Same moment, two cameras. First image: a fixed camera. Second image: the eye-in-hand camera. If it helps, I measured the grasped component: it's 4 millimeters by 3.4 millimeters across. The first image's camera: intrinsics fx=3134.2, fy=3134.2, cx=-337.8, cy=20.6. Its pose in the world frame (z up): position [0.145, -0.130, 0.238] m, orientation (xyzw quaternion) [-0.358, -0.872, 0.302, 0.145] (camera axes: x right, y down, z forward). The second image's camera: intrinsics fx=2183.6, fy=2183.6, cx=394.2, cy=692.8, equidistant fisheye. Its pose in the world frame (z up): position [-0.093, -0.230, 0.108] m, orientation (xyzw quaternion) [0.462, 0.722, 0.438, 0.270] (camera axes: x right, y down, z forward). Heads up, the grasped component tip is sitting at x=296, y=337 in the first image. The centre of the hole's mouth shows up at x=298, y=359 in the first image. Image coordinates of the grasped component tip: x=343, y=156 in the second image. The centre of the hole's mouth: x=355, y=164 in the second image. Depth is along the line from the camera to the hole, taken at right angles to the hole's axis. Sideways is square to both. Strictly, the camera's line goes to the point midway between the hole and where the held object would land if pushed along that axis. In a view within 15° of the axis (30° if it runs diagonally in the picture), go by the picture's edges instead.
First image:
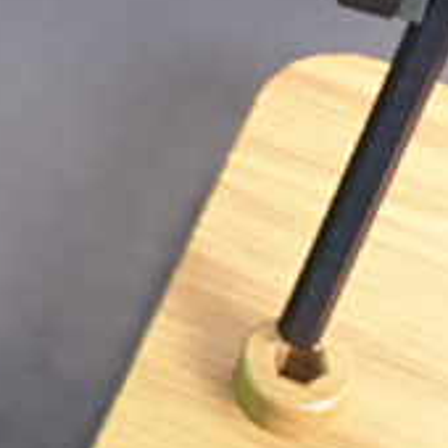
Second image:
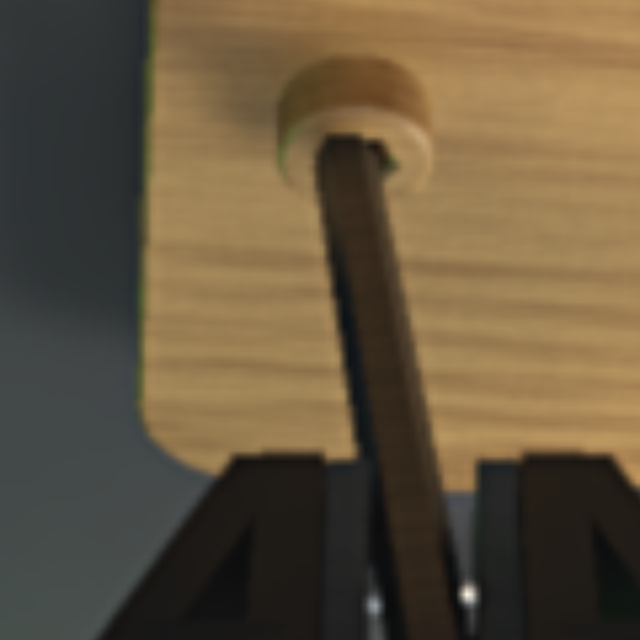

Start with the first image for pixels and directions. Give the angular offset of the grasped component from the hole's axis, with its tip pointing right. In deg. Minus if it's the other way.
-4
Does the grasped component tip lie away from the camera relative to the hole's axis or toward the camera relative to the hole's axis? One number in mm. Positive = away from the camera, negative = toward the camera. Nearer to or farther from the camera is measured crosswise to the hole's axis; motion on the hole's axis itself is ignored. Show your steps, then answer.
The first image: tip at x=296, y=337, hole at x=298, y=359
The second image: tip at x=343, y=156, hole at x=355, y=164
Let g be the gap along the axis, d the offset away from the first image's camera, and s the offset to the right in the first image
s ≈ -0.8 mm
In the first image it looks 1.7 mm out along the axis: 0.58 g + 0.81 d = 1.7
In the second image it looks -0.5 mm out along the axis: 0.74 g - 0.67 d + 0.03 s = -0.5
Solving: g = 0.8 mm, d = 1.6 mm
Final answer: 1.6
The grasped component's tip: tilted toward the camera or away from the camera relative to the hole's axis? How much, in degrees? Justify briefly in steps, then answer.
If it were straight, the grasped component would be seen about 36° from end-on
It's seen about 56° from end-on
Its back end leans 56 - 36 = 20° away from the camera, so its tip points toward the camera
Final answer: Toward, 20 degrees
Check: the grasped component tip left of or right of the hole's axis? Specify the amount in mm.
Left, 0.8 mm
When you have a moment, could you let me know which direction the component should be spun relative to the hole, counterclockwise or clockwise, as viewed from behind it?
Clockwise
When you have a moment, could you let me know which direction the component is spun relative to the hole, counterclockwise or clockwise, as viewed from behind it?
Counterclockwise
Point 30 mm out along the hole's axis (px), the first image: x=374, y=146
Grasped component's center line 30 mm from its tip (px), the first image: x=423, y=50
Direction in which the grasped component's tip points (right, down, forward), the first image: [-0.23, 0.81, 0.53]
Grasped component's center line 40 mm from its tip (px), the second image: x=414, y=561
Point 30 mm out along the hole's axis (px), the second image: x=358, y=582
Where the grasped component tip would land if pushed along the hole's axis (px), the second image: x=343, y=147
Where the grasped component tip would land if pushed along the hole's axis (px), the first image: x=294, y=342
